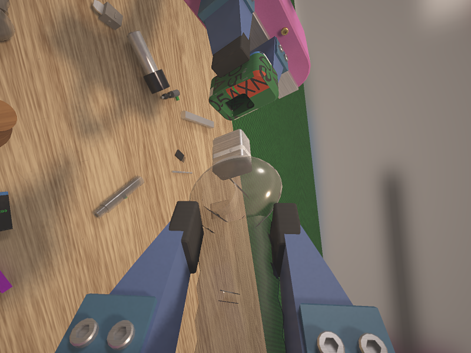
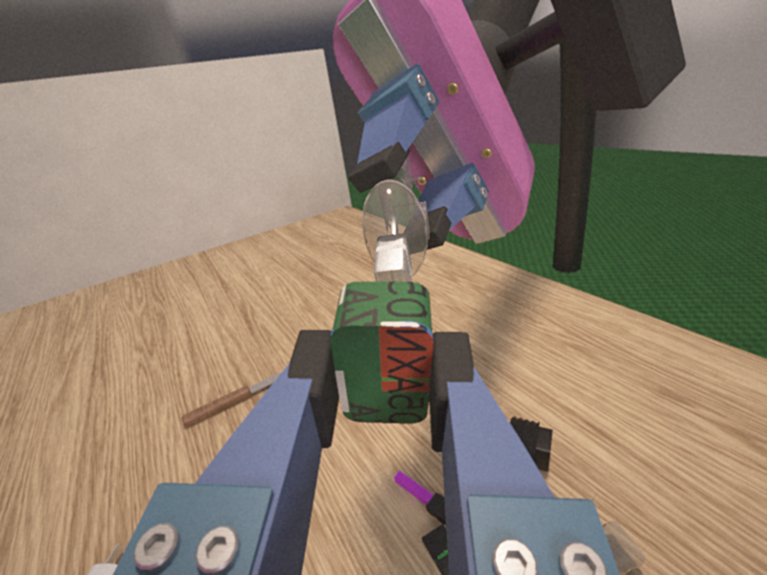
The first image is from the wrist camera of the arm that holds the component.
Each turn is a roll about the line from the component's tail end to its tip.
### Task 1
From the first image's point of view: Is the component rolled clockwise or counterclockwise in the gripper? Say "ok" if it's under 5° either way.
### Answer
counterclockwise
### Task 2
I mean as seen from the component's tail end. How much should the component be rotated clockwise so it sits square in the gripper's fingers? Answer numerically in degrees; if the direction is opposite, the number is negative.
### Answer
24
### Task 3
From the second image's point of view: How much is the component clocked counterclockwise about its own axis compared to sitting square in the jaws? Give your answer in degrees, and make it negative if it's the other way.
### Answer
-24
